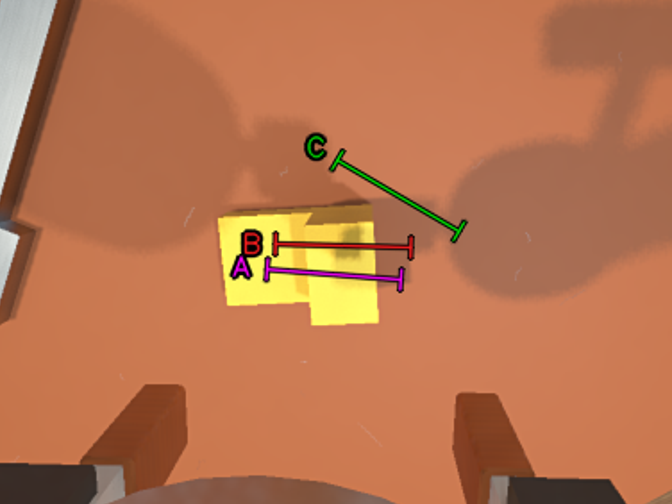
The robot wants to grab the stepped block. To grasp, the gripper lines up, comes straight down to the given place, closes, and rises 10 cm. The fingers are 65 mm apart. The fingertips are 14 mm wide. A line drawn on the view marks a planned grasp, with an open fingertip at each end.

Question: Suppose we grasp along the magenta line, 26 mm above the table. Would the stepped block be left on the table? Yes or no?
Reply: No
